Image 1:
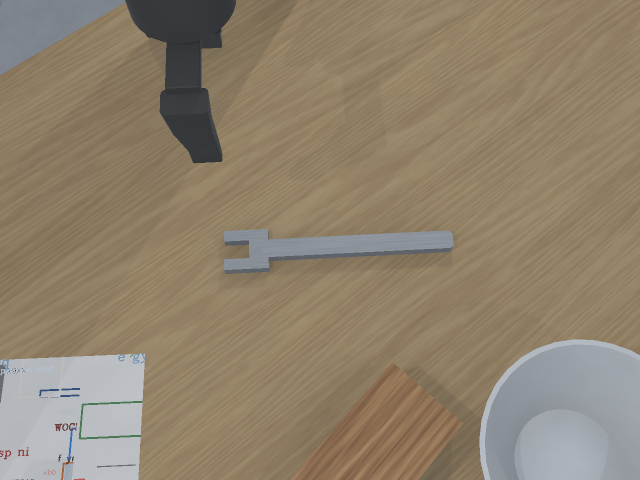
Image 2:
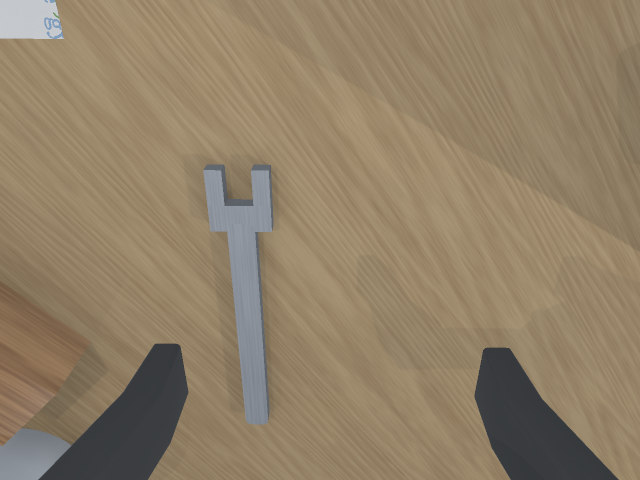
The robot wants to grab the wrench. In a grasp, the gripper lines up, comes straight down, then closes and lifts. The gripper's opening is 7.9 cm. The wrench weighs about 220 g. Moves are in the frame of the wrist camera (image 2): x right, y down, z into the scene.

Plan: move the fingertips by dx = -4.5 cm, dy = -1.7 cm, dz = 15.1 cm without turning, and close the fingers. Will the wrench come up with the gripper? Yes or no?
Yes

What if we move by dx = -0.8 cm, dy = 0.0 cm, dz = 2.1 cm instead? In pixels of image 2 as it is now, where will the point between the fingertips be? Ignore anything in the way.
(302, 353)

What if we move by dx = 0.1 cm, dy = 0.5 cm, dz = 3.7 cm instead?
(331, 358)

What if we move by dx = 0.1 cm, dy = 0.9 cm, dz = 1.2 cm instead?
(334, 390)

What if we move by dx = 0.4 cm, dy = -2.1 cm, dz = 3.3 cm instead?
(339, 282)
